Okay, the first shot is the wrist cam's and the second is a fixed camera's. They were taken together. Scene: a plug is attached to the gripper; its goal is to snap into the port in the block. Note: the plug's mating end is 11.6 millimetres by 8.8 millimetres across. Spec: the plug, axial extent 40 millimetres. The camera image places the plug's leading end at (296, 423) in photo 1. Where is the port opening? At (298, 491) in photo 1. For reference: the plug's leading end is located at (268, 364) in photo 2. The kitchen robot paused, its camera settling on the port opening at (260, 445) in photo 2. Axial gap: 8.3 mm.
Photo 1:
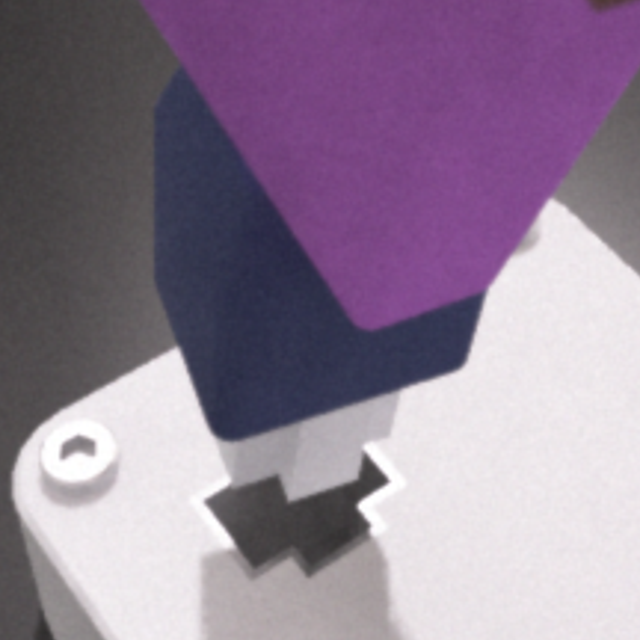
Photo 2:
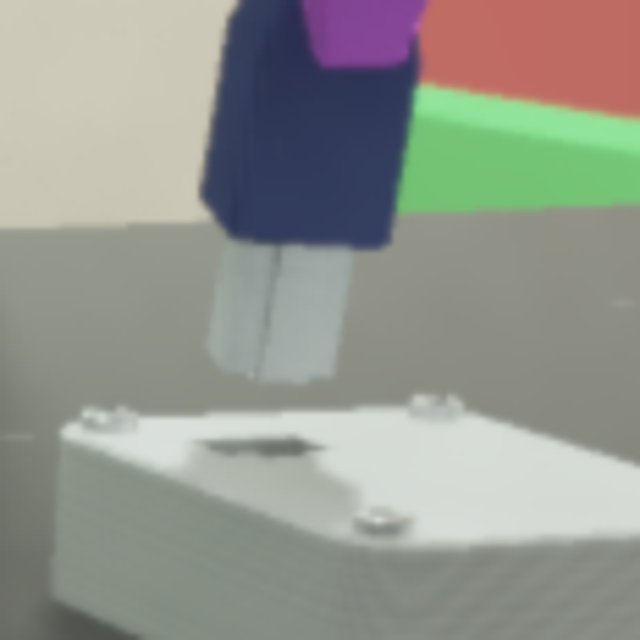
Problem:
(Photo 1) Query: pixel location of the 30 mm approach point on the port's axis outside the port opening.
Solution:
(278, 219)
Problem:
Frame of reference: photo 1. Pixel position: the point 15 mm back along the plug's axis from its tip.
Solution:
(311, 319)
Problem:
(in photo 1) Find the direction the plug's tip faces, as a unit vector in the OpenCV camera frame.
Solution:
[-0.16, 0.58, 0.80]
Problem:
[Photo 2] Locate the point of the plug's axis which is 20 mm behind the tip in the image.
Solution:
(300, 178)
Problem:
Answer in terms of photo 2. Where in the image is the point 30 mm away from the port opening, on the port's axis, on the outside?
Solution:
(280, 153)
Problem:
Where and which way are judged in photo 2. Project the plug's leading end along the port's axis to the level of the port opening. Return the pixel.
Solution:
(263, 445)
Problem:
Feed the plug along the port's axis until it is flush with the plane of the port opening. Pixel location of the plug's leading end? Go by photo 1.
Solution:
(301, 489)
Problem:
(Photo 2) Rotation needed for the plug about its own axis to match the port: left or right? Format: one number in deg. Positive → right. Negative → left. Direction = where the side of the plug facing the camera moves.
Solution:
14
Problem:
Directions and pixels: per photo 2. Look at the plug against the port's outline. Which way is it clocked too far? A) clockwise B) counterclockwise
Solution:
A
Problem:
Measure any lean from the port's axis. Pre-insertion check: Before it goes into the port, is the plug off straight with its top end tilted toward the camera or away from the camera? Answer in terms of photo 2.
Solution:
Its top end is tilted 10° toward the camera.
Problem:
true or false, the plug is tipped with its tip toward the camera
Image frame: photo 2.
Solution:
false
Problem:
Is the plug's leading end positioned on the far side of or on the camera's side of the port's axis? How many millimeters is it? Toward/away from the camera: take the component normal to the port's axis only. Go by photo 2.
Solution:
0.1 mm to the far side
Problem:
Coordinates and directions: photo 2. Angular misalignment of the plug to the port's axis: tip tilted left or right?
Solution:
left
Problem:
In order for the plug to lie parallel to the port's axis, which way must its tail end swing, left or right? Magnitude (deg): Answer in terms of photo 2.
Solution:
6° left
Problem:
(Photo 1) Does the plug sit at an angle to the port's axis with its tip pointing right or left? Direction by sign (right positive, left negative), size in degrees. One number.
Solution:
-5
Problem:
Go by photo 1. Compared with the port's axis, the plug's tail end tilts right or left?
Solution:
right
